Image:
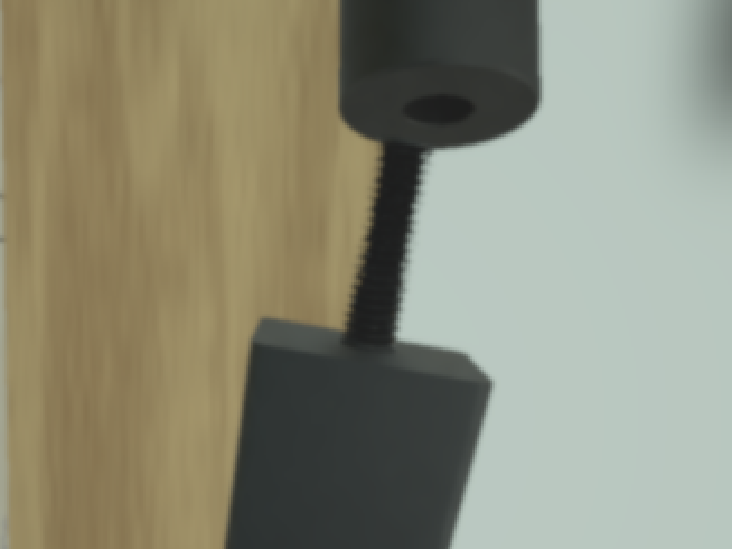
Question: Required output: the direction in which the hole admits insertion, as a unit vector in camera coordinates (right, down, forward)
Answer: [0.02, -0.99, 0.17]

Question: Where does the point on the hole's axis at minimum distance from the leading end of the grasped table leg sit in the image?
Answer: (438, 154)

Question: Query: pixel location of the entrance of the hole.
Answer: (438, 111)

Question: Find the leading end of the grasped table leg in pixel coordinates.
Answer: (406, 140)

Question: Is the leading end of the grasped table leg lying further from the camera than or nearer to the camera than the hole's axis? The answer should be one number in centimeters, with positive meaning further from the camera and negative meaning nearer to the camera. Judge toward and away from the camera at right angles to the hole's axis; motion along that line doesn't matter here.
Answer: -0.36

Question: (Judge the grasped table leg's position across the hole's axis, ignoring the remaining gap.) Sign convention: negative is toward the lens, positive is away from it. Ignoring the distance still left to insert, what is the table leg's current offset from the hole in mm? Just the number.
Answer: -3.6

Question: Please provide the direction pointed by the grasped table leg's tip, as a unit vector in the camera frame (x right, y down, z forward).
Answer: [0.17, -0.97, -0.20]

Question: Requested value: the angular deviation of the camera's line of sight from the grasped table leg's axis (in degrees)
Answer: 86

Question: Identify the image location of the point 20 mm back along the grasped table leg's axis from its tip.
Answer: (368, 343)

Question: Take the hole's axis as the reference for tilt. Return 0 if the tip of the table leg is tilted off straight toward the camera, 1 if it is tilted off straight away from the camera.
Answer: 0

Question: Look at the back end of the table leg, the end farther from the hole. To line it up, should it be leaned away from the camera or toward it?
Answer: Toward it

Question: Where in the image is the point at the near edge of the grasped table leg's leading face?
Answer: (404, 138)

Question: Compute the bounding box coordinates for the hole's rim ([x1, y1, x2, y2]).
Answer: [403, 95, 473, 126]

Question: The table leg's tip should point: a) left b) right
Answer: a

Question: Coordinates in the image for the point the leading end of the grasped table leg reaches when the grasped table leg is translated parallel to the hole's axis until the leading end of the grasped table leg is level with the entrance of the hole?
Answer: (406, 96)

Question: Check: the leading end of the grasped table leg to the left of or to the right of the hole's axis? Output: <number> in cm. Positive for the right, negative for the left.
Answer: -0.31

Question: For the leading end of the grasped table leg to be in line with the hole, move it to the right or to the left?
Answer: Right
